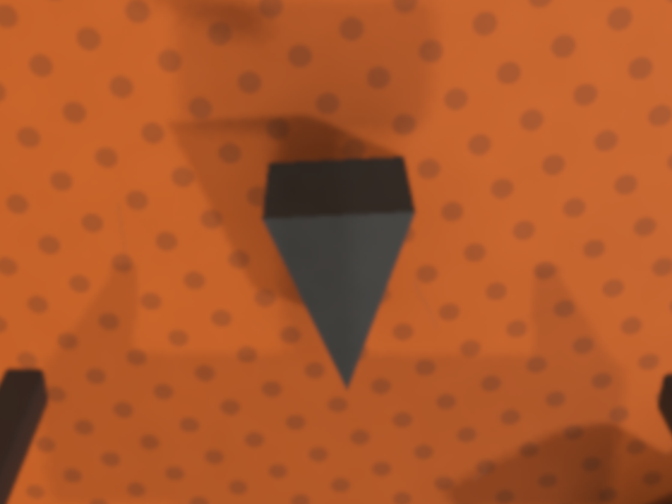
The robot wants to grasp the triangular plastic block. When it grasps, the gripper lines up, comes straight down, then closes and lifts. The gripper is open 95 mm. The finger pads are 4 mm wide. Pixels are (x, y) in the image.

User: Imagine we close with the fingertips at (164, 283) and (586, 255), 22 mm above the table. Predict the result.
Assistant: It's held firmly, and lifts cleanly.
